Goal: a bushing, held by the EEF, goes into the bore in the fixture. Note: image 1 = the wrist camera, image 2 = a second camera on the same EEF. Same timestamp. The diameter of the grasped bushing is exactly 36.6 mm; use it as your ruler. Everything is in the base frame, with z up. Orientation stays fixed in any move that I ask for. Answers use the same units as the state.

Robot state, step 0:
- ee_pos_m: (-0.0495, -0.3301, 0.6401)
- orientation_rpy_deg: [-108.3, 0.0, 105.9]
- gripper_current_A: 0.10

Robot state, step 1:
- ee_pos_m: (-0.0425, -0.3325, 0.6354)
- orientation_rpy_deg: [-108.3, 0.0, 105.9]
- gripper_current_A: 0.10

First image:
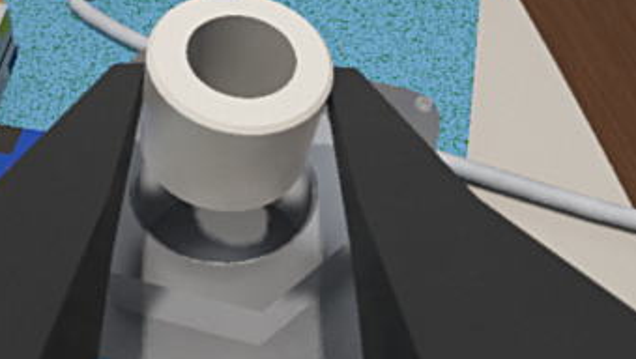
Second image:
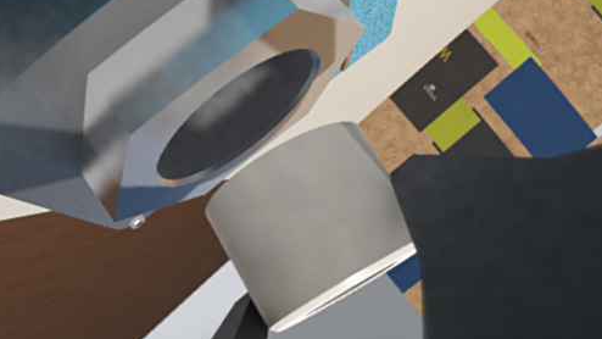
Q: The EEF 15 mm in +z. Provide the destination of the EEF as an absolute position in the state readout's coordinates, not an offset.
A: (-0.0425, -0.3325, 0.6504)
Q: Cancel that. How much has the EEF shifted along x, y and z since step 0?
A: (0.0070, -0.0024, -0.0047)
